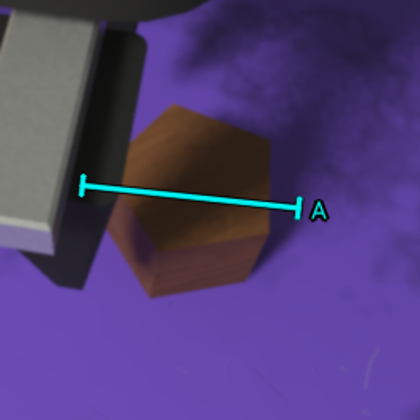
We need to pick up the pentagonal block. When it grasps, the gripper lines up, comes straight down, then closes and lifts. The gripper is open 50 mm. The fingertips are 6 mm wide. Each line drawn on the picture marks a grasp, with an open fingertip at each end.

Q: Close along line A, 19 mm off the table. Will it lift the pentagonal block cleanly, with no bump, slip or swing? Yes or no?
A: Yes
